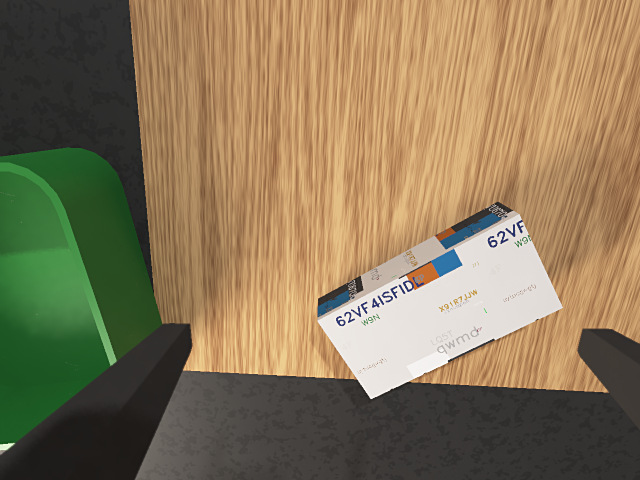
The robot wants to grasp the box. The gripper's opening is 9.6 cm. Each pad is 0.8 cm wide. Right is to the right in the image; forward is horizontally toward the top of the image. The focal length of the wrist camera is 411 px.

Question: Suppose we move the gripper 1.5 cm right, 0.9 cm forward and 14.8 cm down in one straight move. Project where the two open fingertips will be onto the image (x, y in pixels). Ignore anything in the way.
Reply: (294, 183) and (460, 184)

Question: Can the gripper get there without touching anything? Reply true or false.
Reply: true

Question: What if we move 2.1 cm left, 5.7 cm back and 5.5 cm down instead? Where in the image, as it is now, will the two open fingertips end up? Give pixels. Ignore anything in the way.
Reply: (194, 381) and (423, 384)

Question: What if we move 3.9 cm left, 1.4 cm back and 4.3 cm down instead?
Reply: (124, 302) and (391, 306)

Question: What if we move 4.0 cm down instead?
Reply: (227, 270) and (510, 273)

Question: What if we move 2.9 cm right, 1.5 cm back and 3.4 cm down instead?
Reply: (312, 320) and (598, 323)

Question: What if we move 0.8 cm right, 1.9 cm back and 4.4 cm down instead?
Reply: (255, 313) and (520, 316)

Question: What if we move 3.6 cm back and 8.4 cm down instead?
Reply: (254, 303) and (458, 305)

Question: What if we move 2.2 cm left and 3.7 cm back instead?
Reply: (126, 448) and (473, 454)
